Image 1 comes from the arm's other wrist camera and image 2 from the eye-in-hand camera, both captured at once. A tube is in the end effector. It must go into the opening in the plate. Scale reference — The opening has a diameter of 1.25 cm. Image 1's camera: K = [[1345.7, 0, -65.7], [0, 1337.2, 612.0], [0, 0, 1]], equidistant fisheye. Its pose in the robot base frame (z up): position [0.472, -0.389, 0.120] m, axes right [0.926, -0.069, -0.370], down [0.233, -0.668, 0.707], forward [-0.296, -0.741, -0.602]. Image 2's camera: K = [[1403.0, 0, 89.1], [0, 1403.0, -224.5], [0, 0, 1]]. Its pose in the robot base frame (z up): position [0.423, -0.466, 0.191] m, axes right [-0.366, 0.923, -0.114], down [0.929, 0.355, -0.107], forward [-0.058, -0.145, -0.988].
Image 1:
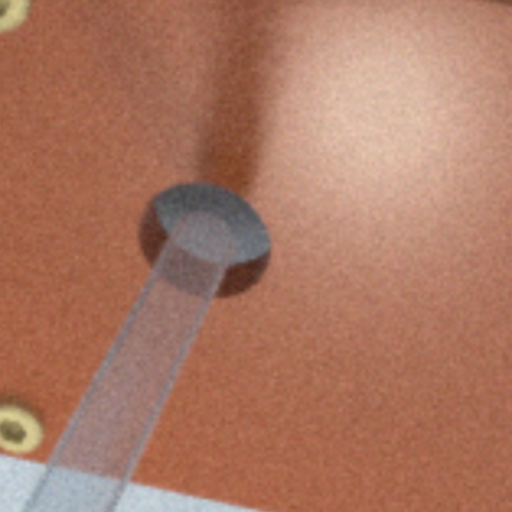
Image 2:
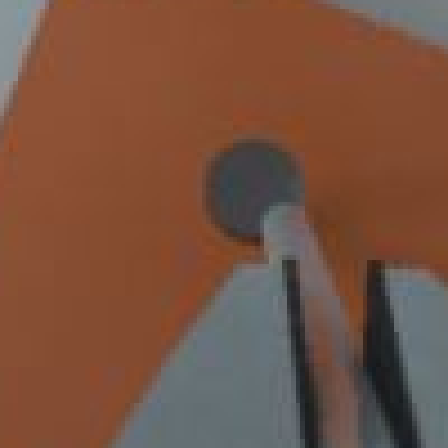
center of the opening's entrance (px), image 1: [204, 241]
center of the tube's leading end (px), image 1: [204, 240]
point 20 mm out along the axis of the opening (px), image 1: [148, 366]
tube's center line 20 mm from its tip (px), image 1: [142, 365]
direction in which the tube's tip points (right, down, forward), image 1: [0.38, -0.68, 0.63]
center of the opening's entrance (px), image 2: [254, 192]
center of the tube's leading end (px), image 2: [285, 227]
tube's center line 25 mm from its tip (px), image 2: [302, 283]
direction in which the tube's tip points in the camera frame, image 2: [0.07, 0.10, 0.99]
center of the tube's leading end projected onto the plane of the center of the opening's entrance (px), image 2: [284, 216]
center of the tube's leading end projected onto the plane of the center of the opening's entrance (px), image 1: [219, 205]

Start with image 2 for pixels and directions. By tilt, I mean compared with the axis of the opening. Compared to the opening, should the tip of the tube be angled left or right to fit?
Right.

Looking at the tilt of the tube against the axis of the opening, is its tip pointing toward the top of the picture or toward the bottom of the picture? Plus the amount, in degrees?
0.4° up

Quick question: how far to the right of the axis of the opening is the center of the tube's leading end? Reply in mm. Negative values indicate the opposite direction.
3.5

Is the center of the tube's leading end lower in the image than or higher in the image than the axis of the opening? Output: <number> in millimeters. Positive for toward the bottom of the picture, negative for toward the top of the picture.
2.7

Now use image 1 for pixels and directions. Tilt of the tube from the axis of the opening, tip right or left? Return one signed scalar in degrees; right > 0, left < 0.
1.2
